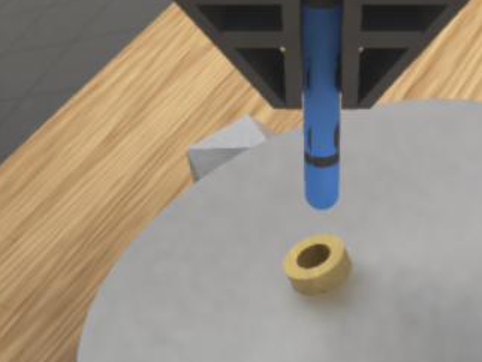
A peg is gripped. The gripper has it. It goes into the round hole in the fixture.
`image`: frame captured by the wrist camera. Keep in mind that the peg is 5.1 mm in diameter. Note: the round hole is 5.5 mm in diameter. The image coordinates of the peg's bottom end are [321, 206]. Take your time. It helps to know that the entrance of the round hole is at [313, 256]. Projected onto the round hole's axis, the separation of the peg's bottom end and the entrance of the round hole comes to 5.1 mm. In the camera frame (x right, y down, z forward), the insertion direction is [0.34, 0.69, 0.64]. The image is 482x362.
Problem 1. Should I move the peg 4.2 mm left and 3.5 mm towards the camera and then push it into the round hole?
No. Swing the peg's back end 19° left and 6° away from the camera, pivoting on its tip. Then make that move, and push it straight in.

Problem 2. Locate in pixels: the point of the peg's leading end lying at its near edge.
[323, 211]

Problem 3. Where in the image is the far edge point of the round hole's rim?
[309, 246]

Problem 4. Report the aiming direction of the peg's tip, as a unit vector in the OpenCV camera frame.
[0.00, 0.73, 0.68]

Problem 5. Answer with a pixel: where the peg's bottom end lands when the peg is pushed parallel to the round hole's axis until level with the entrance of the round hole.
[333, 231]
